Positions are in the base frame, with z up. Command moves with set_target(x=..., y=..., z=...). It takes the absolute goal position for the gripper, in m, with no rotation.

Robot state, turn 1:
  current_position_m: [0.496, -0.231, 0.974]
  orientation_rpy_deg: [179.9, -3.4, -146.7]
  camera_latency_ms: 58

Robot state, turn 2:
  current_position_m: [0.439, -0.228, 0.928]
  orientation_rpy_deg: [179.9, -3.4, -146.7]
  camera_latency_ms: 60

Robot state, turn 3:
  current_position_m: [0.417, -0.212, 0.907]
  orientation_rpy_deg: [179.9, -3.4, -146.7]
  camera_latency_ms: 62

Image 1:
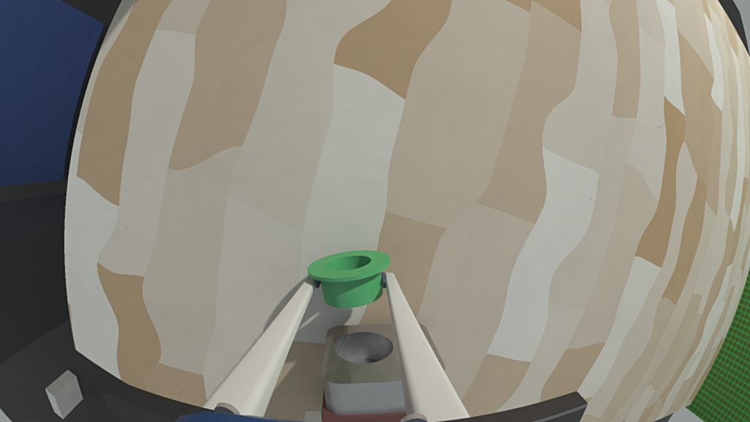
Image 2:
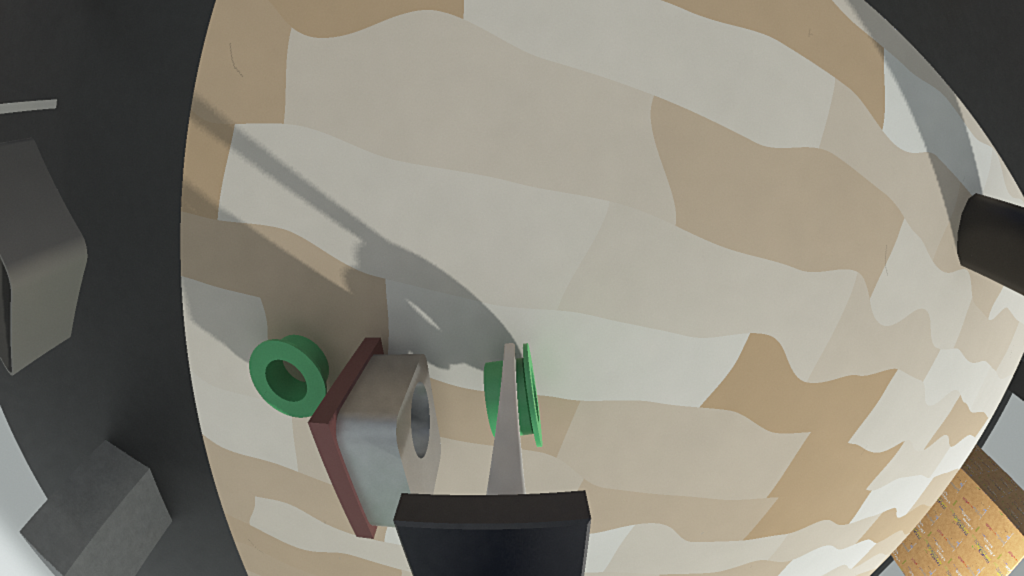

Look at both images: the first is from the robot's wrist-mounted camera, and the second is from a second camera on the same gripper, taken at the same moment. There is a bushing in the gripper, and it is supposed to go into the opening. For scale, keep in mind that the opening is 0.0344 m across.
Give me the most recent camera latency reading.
62 ms
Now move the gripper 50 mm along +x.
set_target(x=0.467, y=-0.212, z=0.907)
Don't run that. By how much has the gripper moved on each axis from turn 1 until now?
[-0.079, 0.019, -0.067]
